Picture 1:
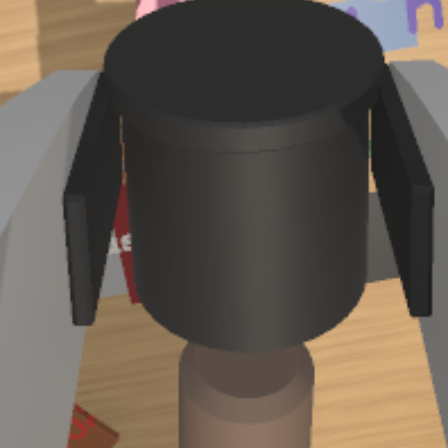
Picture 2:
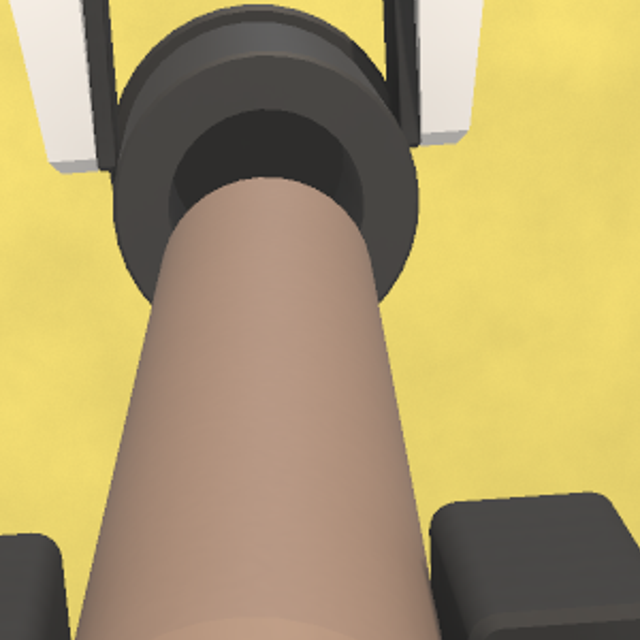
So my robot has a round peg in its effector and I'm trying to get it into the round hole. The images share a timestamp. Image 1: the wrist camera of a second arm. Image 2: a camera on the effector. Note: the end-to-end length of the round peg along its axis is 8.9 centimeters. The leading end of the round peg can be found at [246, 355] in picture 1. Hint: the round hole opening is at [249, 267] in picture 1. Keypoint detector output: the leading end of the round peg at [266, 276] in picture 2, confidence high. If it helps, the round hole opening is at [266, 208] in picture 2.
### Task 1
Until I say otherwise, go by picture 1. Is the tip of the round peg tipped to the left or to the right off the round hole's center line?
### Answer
Right
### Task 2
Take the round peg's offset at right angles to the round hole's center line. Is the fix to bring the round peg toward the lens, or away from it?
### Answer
Toward the lens, 2.7 mm.
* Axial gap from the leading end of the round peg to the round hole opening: 16.0 mm
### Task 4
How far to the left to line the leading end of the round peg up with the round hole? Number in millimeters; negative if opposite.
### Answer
-0.8
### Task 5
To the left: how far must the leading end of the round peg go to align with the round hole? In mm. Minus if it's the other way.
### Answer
-0.8
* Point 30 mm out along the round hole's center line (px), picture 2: [280, 283]
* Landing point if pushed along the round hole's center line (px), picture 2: [259, 236]
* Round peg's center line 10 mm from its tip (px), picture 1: [245, 413]
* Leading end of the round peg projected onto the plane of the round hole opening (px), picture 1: [243, 253]
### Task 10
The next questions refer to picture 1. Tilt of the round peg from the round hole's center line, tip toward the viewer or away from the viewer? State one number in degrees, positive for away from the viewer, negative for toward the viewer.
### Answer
-1
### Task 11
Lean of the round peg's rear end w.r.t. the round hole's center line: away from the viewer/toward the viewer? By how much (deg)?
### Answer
1° away
